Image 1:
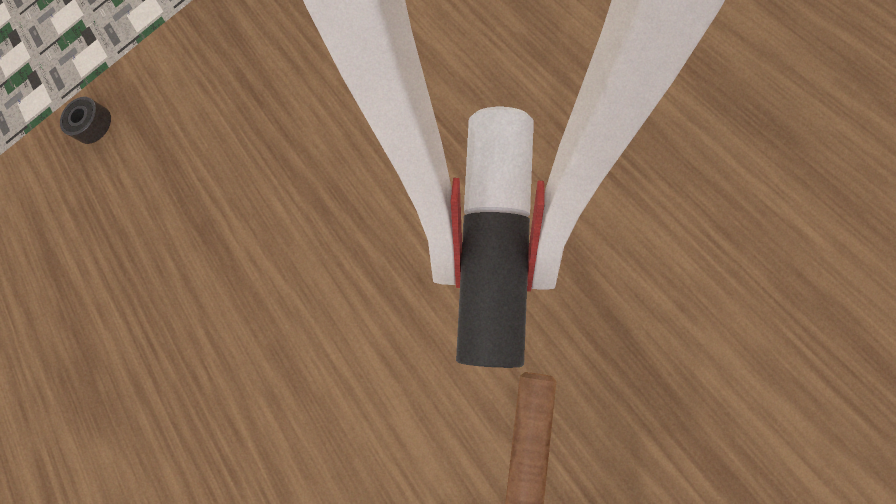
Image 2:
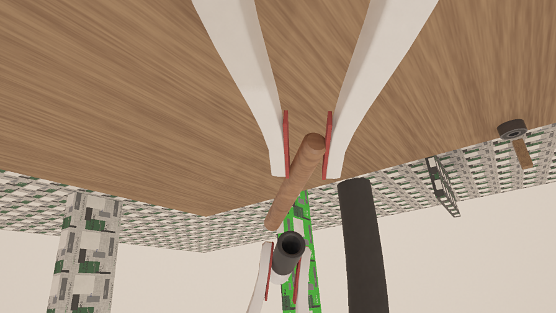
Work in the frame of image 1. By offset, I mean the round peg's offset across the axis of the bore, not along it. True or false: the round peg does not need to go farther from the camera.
True

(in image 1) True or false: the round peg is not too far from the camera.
False

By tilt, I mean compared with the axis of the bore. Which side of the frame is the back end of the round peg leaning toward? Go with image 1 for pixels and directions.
Left

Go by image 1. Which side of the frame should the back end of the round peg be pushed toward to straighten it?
Right

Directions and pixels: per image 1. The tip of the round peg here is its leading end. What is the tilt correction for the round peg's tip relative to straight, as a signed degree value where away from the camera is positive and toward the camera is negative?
-3°

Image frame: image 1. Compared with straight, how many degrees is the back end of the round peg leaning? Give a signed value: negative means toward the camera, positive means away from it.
-3°

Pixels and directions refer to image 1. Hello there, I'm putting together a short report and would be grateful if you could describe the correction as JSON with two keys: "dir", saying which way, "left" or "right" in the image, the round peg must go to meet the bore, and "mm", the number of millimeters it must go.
{"dir": "left", "mm": 11.0}
